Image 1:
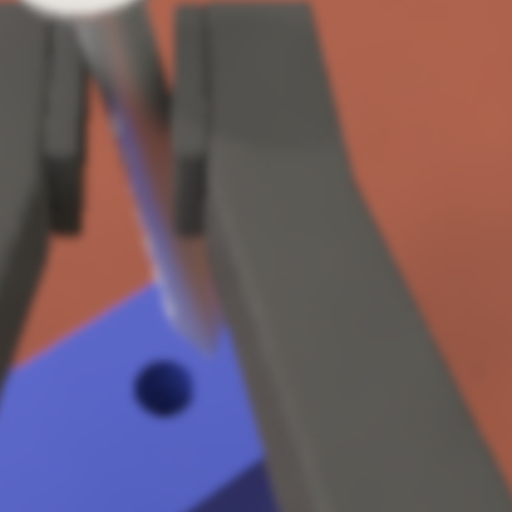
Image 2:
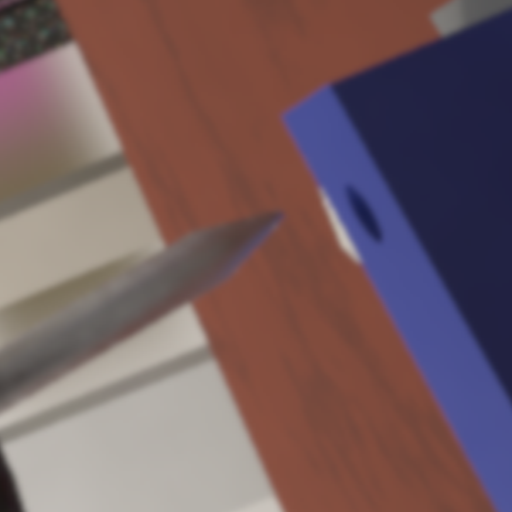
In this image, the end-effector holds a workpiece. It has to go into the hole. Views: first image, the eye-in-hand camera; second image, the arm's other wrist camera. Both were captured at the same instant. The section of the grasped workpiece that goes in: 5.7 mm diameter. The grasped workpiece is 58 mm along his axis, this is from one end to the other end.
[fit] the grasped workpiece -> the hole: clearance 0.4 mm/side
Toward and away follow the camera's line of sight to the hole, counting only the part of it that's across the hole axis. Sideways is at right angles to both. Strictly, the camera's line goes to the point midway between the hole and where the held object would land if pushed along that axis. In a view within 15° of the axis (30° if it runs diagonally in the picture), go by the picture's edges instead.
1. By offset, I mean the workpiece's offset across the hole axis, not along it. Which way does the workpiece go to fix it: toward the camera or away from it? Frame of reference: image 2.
Away from the camera, 3.8 mm.
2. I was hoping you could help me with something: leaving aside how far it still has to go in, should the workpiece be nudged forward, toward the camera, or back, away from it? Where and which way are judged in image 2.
back
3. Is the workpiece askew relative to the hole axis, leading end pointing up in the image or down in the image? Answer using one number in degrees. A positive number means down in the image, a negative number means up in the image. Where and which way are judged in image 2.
-8
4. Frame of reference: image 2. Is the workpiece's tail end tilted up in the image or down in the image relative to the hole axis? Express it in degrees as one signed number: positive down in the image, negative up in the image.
8
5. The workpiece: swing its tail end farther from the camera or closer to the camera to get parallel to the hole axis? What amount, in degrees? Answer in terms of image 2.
Closer, 6°
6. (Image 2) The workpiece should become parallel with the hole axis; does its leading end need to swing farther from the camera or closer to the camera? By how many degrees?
Farther, 6°
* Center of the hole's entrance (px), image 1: [164, 388]
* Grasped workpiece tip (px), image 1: [211, 355]
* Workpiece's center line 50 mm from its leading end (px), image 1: [113, 19]
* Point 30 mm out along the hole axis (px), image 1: [162, 214]
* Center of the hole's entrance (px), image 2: [363, 213]
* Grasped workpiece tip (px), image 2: [282, 212]
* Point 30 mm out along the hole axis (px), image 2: [97, 323]
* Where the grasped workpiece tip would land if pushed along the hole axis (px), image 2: [357, 181]
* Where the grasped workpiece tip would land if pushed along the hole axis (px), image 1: [210, 398]
